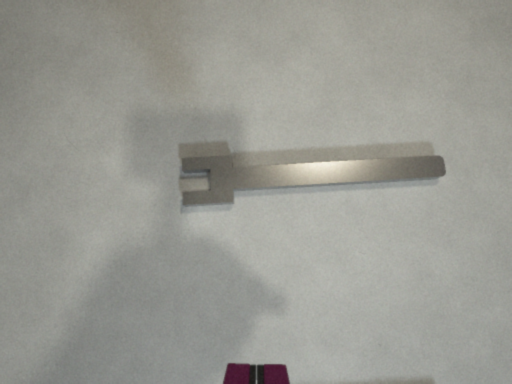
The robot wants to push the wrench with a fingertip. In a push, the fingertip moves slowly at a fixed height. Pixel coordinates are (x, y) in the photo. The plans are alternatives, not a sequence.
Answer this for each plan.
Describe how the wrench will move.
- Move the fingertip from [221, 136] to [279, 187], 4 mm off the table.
It slides, and turns counterclockwise by about 15° (seen from above).
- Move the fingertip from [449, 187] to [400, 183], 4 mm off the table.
It slides along with almost no turn.
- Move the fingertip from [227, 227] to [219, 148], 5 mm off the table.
It slides, and turns clockwise by about 25° (seen from above).
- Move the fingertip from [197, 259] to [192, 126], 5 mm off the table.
It slides, and turns clockwise by about 30° (seen from above).
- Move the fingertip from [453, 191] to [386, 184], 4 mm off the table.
It slides along with almost no turn.
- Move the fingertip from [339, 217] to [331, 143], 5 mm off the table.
It slides, and turns counterclockwise by about 25° (seen from above).
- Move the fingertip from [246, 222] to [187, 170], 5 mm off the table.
It slides, and turns clockwise by about 15° (seen from above).
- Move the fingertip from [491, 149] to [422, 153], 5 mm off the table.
It slides along with almost no turn.
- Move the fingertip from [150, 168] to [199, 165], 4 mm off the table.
It slides along with almost no turn.
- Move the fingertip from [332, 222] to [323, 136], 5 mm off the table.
It slides, and turns counterclockwise by about 25° (seen from above).
